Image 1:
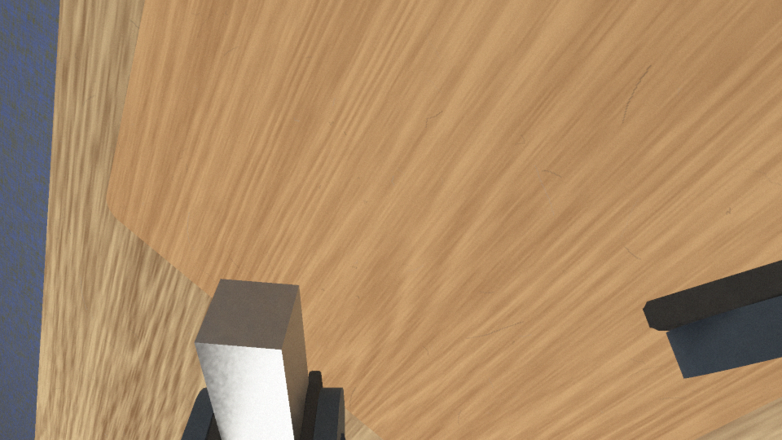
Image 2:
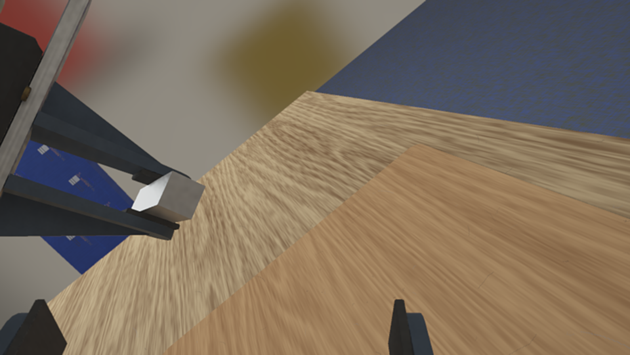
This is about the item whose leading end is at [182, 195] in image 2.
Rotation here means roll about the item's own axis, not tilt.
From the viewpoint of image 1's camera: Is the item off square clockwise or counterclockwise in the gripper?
clockwise

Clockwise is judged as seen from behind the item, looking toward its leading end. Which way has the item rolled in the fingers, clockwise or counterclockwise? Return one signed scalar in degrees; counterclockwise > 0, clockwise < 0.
5

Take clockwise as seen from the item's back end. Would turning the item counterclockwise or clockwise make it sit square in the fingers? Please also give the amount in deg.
5° clockwise

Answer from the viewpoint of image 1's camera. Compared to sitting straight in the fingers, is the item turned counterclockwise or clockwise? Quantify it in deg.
5° clockwise
